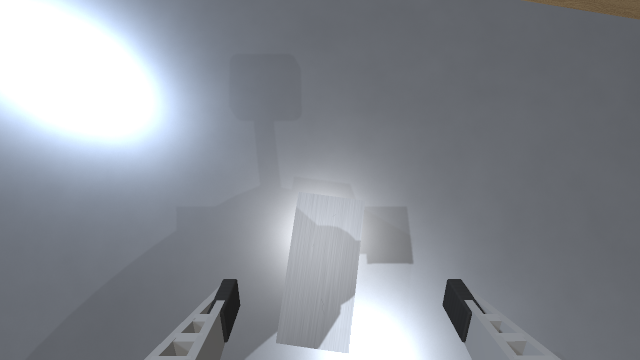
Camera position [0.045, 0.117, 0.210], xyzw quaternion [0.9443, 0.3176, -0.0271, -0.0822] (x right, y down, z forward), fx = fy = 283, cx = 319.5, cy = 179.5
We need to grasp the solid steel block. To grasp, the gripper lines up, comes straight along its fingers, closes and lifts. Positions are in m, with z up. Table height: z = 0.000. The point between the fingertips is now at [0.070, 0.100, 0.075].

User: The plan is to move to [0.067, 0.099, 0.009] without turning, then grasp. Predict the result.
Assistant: It's held firmly, and lifts cleanly.
